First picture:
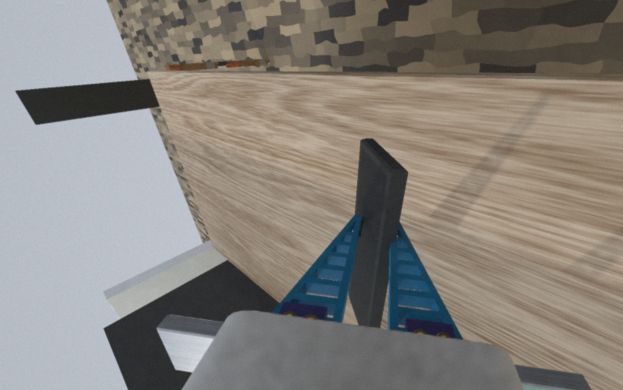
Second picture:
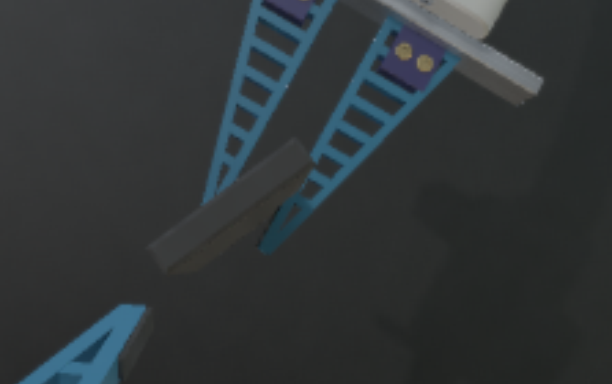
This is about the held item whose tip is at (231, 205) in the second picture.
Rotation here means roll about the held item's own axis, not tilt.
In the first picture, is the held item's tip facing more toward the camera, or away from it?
Away
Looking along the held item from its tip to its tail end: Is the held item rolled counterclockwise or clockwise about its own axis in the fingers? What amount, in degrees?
24° clockwise
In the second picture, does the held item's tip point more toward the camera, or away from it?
Toward
